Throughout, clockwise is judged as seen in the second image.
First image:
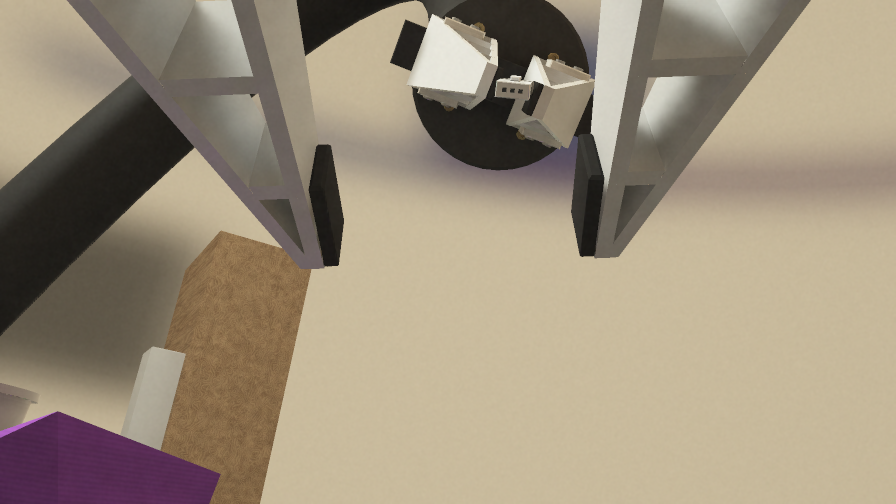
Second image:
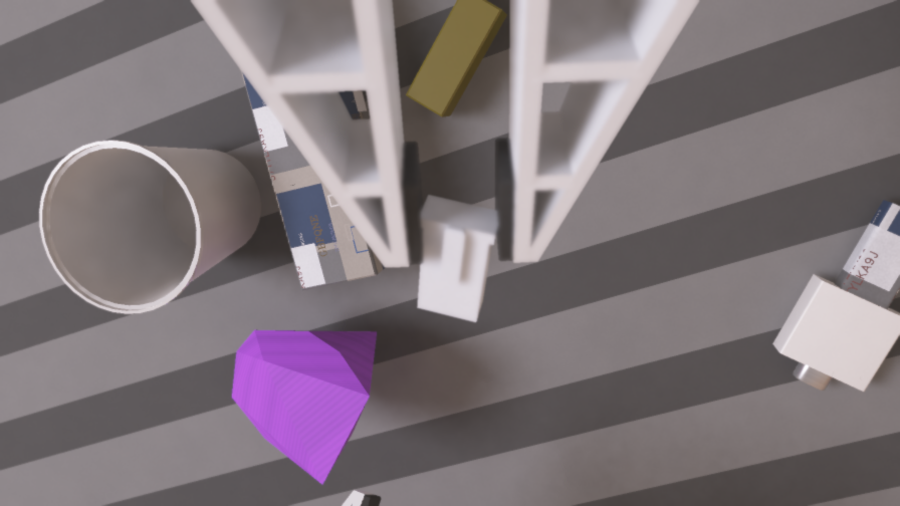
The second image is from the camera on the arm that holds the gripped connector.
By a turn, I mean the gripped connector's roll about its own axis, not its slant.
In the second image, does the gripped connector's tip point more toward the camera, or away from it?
away

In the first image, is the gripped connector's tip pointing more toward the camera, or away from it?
toward

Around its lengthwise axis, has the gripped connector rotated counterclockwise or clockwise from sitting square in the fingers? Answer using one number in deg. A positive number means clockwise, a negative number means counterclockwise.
15
